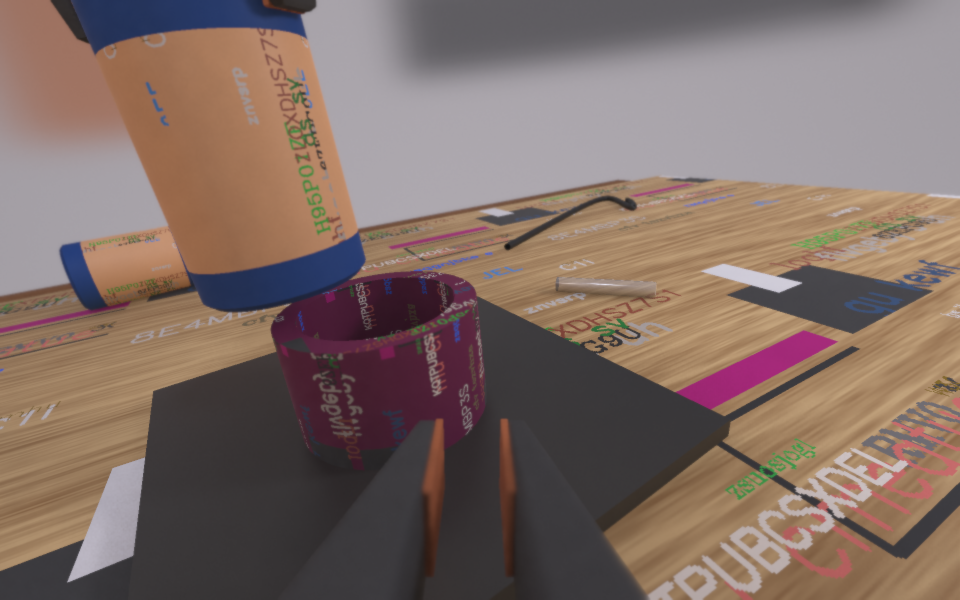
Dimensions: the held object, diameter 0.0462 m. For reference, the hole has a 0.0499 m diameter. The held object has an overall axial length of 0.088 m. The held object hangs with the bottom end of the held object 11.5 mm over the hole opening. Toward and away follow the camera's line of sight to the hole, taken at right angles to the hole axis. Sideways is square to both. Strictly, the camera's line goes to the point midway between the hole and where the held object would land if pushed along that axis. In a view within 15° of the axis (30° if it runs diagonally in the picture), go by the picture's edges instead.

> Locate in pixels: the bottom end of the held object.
(290, 282)
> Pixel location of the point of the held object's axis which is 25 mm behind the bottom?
(261, 198)
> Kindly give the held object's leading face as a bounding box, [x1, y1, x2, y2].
[213, 259, 360, 312]
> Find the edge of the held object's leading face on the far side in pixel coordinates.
(292, 265)
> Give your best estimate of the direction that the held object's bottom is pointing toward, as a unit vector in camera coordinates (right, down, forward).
[0.15, 0.91, 0.38]
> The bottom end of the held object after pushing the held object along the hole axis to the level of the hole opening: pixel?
(300, 316)
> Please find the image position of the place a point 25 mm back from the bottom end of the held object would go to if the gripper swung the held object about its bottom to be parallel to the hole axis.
(267, 198)
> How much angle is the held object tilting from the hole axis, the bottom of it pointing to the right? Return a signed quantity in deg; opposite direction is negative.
+3
